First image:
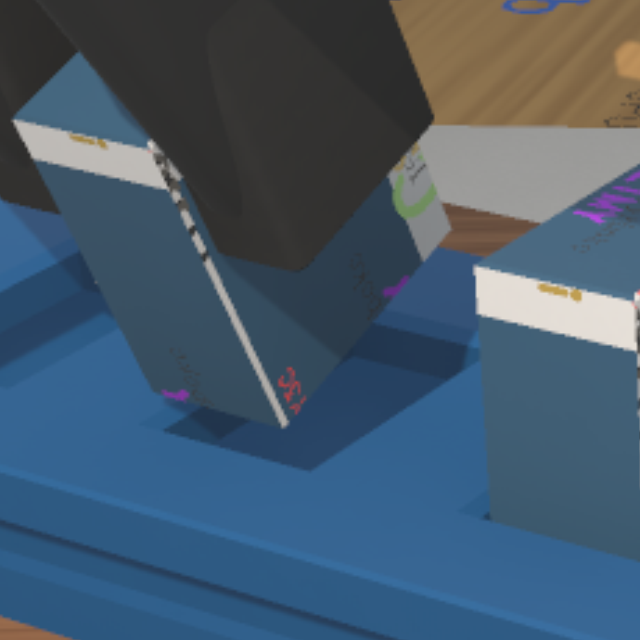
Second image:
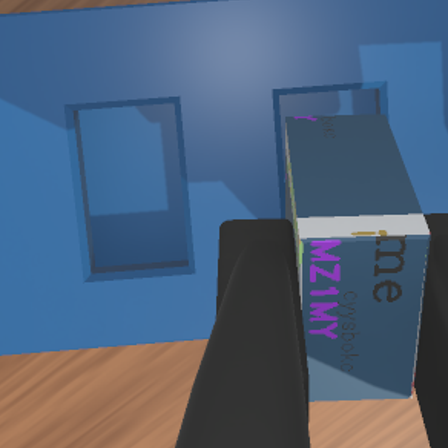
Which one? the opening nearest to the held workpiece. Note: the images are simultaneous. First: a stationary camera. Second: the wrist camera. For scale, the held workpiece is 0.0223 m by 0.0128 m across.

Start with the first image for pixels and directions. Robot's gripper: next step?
Swing the held workpiece's rear end 15° to the right and 16° further from the camera, pivoting on its leading end. Roll it 2° anticlockwise, as seen from its rear end. Shift the held workpiece 1.3 mm to the right. Then guide it straight in.
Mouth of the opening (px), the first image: (329, 380)
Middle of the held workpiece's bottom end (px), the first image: (305, 312)
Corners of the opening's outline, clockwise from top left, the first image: (155, 422), (349, 306), (494, 341), (307, 463)
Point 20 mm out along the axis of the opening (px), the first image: (308, 136)
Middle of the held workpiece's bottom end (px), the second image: (332, 188)
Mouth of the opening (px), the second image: (334, 175)
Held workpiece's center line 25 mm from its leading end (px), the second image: (357, 311)
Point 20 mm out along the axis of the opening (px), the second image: (356, 202)
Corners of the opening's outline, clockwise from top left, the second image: (279, 95), (380, 88), (388, 252), (290, 259)
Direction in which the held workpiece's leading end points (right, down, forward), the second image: [-0.02, -0.50, 0.86]
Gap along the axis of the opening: 5.8 mm
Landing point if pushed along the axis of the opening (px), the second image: (327, 181)
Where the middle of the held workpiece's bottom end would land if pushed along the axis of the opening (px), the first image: (311, 381)
